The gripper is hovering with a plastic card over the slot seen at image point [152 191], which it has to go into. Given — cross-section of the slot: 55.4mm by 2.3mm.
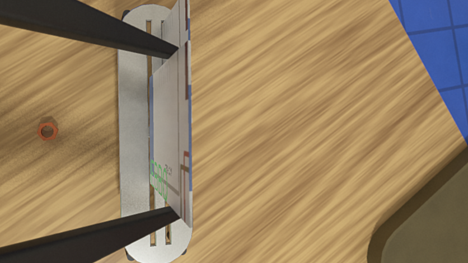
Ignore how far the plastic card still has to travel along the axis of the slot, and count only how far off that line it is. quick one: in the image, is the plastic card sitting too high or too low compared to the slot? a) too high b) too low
a
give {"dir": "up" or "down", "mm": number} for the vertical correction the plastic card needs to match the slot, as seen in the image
{"dir": "down", "mm": 31.3}
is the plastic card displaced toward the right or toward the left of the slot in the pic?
toward the left
